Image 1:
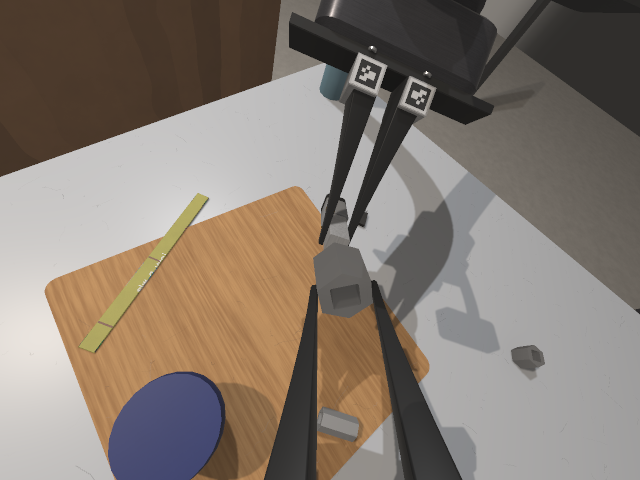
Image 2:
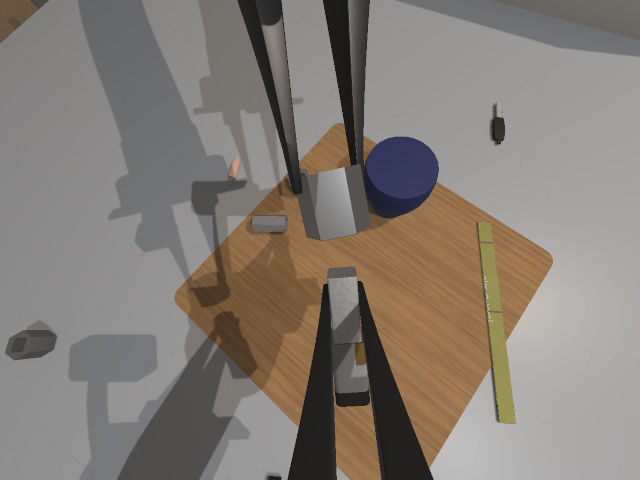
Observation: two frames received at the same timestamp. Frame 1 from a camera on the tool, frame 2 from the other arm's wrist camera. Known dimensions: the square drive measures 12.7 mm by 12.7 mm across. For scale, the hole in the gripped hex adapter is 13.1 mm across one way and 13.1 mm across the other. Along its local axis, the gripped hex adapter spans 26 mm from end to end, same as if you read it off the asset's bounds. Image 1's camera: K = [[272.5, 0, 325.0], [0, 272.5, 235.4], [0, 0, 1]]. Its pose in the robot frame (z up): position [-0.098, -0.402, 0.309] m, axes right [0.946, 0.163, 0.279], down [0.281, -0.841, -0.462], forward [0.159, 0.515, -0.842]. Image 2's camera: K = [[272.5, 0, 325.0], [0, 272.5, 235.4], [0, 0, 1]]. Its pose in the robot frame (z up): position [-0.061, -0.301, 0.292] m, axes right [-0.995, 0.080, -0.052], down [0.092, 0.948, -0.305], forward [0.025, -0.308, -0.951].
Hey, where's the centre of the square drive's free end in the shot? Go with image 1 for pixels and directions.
x=336, y=245
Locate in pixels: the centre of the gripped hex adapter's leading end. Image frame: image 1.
x=337, y=263
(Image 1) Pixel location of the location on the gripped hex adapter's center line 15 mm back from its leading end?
x=342, y=282
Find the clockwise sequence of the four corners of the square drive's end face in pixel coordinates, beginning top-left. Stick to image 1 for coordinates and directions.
x=330, y=233, x=350, y=240, x=342, y=257, x=322, y=251
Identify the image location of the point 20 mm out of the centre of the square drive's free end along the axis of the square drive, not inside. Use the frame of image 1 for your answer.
x=338, y=265
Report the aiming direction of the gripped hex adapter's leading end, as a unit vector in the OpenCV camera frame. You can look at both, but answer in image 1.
[-0.11, -0.51, 0.85]
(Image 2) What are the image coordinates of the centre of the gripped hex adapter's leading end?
x=338, y=231
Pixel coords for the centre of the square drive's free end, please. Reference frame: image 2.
x=341, y=272
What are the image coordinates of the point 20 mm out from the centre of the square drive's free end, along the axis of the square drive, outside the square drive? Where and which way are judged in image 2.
x=337, y=228
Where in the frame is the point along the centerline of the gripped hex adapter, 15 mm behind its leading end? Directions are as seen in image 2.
x=331, y=196
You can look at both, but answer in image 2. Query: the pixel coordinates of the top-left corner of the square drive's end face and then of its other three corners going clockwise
x=327, y=268, x=354, y=266, x=357, y=276, x=327, y=278
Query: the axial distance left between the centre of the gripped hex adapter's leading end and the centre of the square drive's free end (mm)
18.6 mm
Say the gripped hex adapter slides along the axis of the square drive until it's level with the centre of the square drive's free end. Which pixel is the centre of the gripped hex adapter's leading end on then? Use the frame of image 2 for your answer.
x=342, y=272
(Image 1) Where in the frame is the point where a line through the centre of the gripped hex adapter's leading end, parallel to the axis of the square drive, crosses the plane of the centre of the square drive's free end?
x=336, y=245
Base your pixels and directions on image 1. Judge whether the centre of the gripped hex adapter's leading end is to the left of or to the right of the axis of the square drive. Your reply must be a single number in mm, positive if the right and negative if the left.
-0.1
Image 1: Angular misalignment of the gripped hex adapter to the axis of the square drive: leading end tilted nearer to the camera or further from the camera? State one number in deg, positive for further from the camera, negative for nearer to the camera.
-3
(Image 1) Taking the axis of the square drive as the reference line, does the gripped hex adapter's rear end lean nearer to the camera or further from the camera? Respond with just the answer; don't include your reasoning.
further
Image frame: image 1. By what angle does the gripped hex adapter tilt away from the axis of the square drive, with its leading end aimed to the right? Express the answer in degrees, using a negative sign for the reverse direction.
-6
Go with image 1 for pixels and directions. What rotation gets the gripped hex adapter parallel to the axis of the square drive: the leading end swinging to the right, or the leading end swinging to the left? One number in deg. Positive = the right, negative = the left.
6
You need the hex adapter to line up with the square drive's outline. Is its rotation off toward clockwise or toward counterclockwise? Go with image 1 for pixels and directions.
It's off toward counterclockwise.
